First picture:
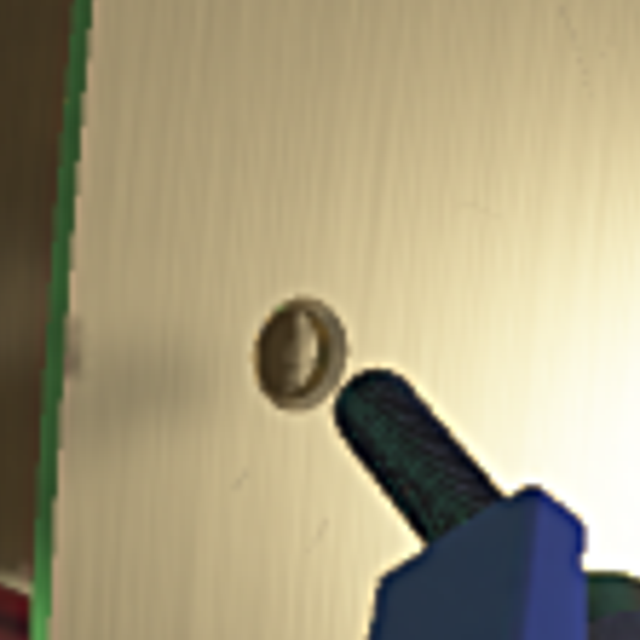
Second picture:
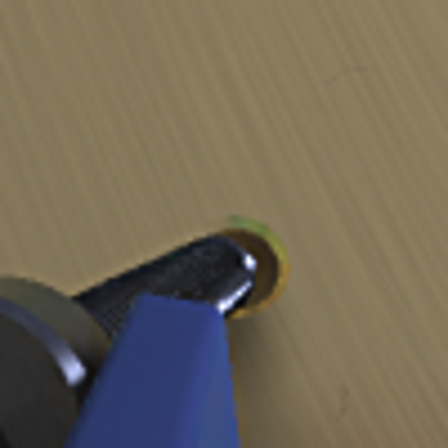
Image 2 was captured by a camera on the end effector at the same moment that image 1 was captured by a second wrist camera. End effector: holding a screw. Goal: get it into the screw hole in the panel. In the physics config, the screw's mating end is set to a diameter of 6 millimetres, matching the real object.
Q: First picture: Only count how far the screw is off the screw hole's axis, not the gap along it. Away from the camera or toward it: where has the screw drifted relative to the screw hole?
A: Toward it

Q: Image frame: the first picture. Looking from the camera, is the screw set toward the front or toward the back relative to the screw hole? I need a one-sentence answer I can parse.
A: It is set toward the front.

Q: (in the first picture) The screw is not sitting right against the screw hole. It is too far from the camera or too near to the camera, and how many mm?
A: Too near to the camera, by 1.2 mm.

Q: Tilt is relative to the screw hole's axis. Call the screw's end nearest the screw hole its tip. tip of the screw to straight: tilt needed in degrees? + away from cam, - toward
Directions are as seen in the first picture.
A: -16°

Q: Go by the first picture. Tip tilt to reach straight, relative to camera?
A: 16° toward the camera.

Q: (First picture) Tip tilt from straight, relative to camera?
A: 16° away from the camera.

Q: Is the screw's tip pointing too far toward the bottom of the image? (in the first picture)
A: No

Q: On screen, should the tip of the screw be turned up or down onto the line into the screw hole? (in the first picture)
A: down

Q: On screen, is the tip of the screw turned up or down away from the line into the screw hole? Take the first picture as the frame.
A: up

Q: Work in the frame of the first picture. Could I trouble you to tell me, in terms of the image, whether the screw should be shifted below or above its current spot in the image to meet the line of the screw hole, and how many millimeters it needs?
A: Above, 2.6 mm
